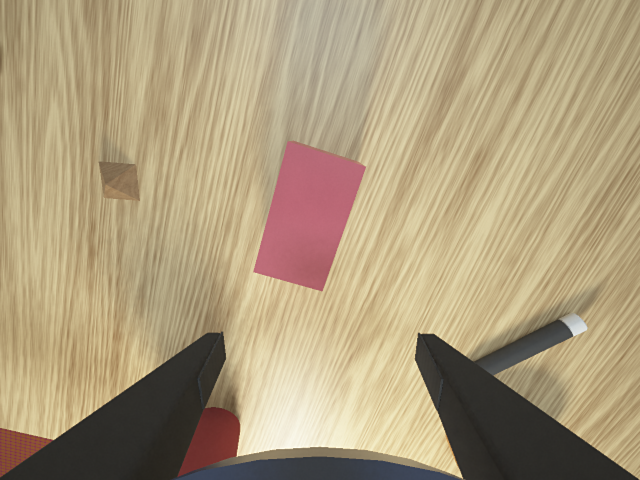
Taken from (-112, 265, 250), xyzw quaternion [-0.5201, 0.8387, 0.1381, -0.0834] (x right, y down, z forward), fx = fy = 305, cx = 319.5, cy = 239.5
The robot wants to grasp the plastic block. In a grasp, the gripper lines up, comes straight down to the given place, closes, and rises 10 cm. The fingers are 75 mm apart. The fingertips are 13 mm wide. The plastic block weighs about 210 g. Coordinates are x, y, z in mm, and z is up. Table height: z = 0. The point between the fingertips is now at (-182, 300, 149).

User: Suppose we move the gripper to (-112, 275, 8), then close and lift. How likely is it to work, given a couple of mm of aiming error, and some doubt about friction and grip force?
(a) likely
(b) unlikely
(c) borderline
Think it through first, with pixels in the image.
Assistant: Open fingertips: (259, 142) and (359, 142)
Their height above the table: 8 mm
Way in: clear.
The fingers overlap it by 37 mm from their tips.
They only catch its edge, so the first finger pushes it aside.
Answer: b
